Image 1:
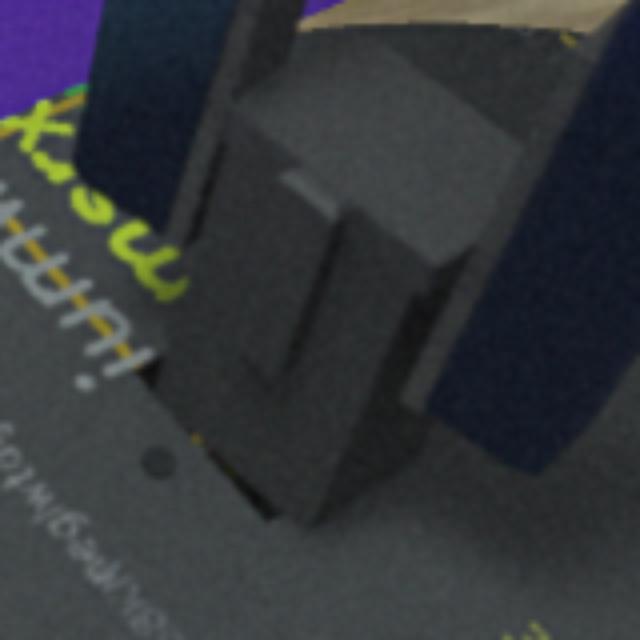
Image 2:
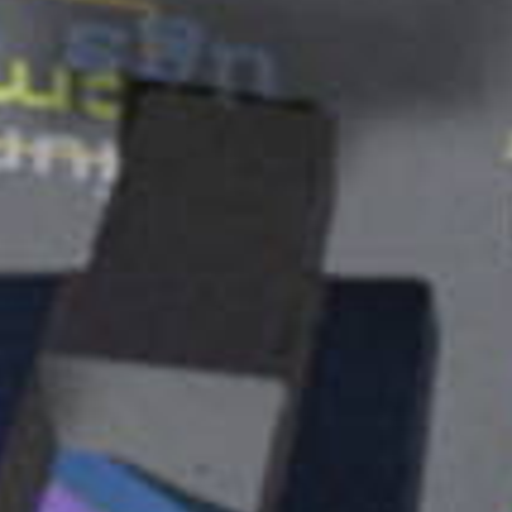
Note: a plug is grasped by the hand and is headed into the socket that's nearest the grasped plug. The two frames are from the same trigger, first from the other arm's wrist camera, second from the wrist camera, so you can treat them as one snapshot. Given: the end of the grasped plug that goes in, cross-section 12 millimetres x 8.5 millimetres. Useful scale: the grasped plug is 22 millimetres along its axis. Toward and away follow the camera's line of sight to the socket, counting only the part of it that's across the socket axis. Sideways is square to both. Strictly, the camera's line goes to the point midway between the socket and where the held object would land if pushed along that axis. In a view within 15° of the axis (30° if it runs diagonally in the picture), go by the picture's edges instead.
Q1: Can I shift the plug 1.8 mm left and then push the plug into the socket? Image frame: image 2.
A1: No. Tilt the plug's rear end 3 deg right, pivoting on its leading end. Twist it 6 deg clockwise, as seen from its rear end. Then make that move, and guide it straight in.
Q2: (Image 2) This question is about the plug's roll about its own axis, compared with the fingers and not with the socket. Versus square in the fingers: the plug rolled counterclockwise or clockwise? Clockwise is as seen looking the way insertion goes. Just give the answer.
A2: clockwise
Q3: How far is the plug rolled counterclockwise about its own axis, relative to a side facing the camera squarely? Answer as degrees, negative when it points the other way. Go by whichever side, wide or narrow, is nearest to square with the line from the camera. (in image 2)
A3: +12
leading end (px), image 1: (282, 431)
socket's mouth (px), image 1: (258, 414)
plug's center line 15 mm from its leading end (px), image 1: (356, 239)
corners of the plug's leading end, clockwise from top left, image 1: (151, 400), (259, 332), (416, 463), (306, 537)
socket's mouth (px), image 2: (216, 134)
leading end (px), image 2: (244, 145)
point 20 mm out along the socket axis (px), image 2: (162, 381)
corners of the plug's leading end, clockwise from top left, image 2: (144, 86), (338, 111), (338, 200), (153, 177)
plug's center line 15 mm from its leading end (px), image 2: (192, 327)
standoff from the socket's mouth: 0.6 mm
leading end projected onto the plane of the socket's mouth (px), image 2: (245, 139)
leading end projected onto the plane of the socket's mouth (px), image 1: (279, 437)
